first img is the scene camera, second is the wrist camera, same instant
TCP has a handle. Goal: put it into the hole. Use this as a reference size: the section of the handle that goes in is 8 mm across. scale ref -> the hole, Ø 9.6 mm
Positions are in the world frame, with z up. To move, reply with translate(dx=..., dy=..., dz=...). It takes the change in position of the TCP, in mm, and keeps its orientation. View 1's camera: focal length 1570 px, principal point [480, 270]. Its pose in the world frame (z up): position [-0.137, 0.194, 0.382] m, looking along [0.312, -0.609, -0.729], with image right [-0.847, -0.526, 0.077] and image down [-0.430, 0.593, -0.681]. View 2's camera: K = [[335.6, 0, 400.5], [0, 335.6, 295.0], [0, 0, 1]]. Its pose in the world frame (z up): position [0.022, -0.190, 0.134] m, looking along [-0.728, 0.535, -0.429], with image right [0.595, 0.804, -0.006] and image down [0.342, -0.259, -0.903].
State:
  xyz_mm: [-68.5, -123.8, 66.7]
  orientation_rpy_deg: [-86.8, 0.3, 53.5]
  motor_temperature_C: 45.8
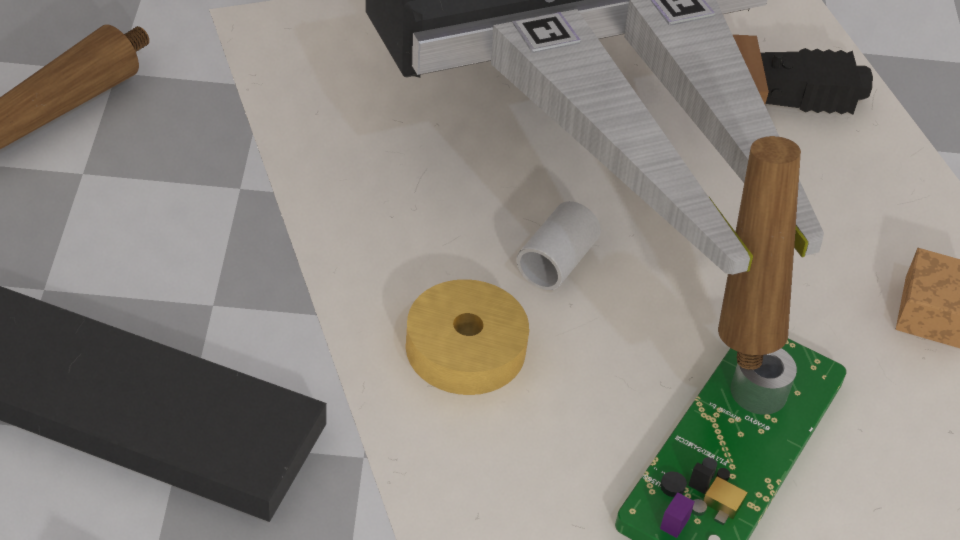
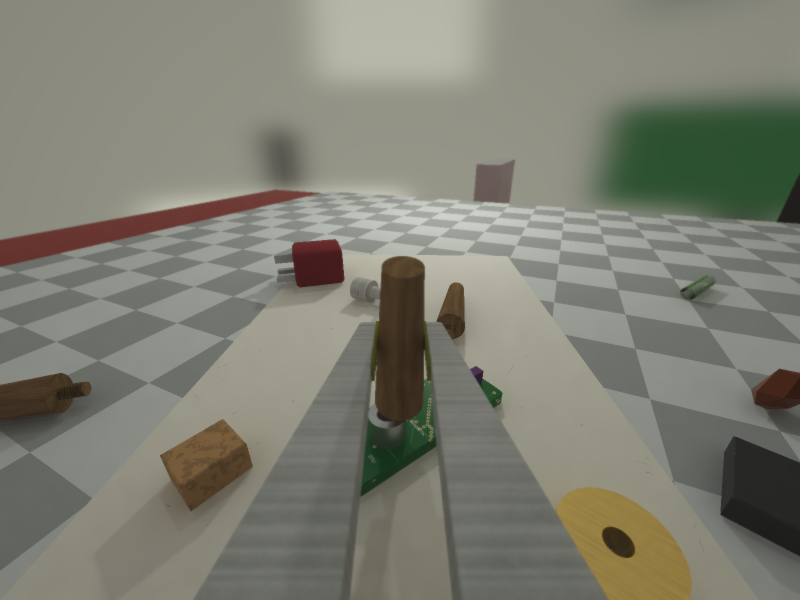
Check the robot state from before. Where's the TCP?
[-68.5, -123.8, 66.7]
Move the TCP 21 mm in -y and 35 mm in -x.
translate(dx=-35.0, dy=-21.0, dz=0.0)
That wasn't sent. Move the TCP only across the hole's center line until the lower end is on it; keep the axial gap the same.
translate(dx=-5.2, dy=-2.5, dz=0.0)
